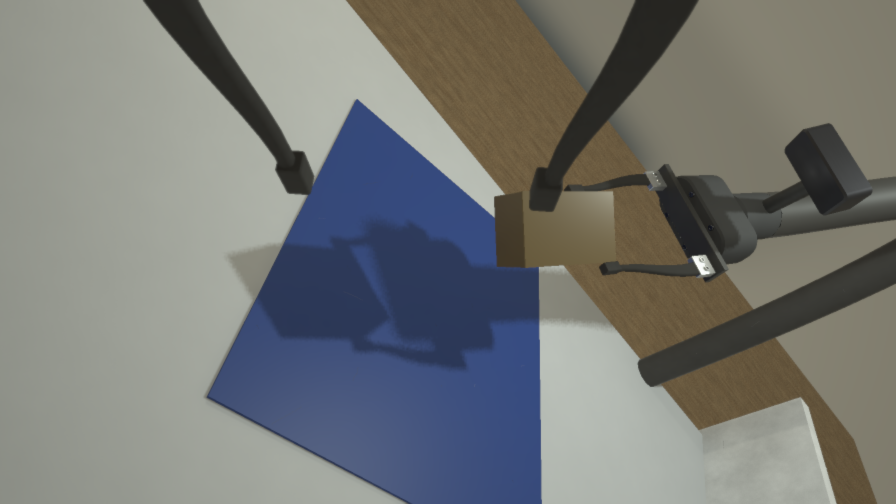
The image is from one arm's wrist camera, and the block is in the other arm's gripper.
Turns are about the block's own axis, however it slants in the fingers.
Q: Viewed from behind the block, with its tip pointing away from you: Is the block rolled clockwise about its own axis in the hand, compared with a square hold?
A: No
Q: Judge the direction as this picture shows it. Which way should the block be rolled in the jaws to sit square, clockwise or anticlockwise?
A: Anticlockwise
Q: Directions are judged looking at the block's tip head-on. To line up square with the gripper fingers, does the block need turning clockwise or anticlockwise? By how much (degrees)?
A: 30° anticlockwise
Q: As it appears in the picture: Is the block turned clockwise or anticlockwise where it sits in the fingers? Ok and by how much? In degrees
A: 30° clockwise
